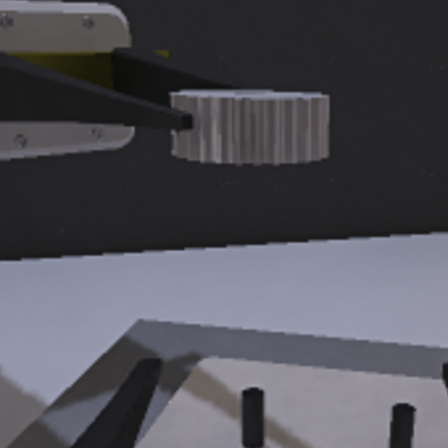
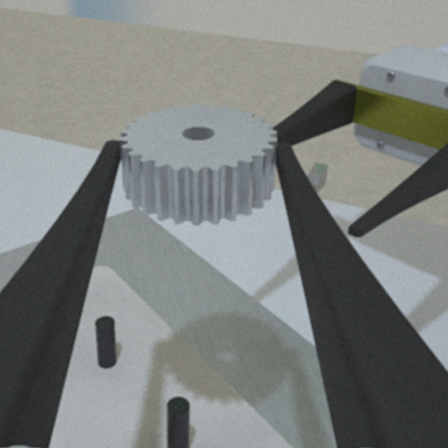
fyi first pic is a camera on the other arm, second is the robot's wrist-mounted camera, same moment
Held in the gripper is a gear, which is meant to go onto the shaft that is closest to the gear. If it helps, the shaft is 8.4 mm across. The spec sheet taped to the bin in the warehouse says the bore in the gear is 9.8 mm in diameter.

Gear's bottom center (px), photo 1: [250, 154]
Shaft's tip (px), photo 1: [252, 392]
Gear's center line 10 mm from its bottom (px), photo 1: [250, 119]
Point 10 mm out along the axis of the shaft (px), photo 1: [252, 367]
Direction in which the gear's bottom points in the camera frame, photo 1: [-0.02, 0.93, 0.37]
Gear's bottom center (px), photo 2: [199, 183]
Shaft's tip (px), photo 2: [178, 405]
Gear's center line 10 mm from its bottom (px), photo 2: [198, 154]
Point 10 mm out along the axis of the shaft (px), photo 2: [178, 384]
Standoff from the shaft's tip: 85.9 mm
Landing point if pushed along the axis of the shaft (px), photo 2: [195, 391]
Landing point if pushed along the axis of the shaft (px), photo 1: [251, 404]
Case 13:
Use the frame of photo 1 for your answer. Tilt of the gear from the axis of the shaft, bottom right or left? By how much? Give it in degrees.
0°
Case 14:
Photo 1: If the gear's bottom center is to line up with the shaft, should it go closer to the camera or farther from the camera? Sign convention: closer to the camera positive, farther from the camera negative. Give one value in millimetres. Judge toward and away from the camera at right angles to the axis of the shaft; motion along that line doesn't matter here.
-9.1
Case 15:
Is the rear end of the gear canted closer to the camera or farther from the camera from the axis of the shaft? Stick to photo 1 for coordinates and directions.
Farther
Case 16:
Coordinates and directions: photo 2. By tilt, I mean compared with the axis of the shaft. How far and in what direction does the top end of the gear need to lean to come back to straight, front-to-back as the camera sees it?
2° away from the camera
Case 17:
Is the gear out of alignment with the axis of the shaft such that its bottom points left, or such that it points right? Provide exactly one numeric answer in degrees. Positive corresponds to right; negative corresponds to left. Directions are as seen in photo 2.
1
